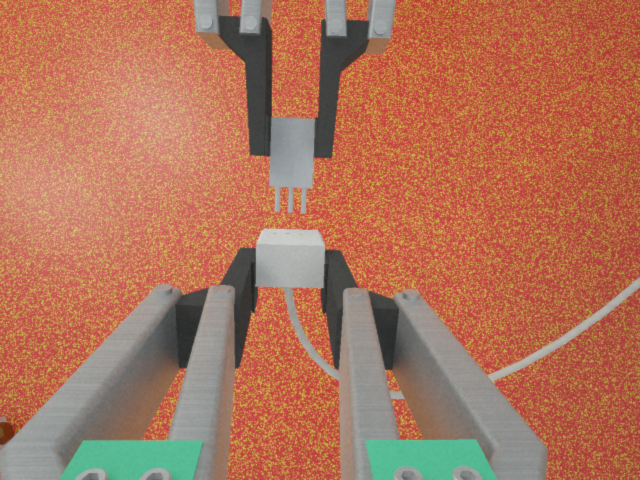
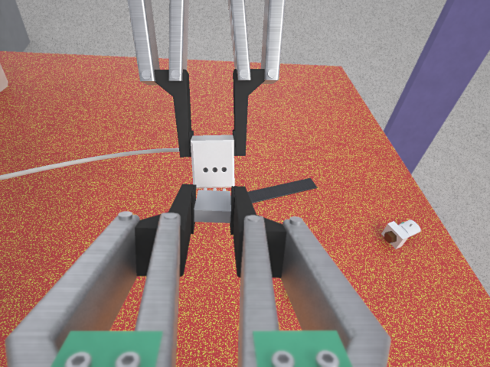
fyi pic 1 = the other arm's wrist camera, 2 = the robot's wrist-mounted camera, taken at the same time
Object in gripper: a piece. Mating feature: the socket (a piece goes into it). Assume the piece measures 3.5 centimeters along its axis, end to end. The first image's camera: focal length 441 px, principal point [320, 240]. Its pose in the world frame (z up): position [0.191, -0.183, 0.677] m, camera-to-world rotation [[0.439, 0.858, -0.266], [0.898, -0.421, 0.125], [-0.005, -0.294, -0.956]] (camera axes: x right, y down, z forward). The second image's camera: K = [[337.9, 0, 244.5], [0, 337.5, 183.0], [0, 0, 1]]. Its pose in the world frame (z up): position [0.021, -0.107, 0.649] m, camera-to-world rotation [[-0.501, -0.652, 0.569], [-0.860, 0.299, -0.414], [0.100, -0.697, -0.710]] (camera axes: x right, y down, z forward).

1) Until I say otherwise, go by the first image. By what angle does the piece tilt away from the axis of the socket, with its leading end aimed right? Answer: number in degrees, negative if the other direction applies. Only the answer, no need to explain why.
-1

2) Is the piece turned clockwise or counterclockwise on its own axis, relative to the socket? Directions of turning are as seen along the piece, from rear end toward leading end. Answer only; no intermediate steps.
clockwise

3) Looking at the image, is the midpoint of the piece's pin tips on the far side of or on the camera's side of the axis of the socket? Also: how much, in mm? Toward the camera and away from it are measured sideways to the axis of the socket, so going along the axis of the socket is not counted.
9.0 mm to the far side

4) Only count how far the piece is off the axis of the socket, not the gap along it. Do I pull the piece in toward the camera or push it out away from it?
Pull it in toward the camera, 9.0 mm.
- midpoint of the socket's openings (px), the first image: [289, 233]
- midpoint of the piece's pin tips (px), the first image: [290, 212]
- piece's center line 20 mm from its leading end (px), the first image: [292, 160]
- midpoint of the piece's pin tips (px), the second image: [214, 189]
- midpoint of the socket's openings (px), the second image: [214, 170]
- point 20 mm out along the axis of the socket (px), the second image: [214, 181]
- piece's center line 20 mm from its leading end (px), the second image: [213, 203]
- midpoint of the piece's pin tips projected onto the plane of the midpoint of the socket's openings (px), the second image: [215, 185]
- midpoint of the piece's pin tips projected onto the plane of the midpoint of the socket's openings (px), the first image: [289, 229]

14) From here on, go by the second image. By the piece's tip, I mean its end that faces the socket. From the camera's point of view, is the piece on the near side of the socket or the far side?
The far side.

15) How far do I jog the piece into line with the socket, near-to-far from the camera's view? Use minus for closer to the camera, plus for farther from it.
-9.0 mm
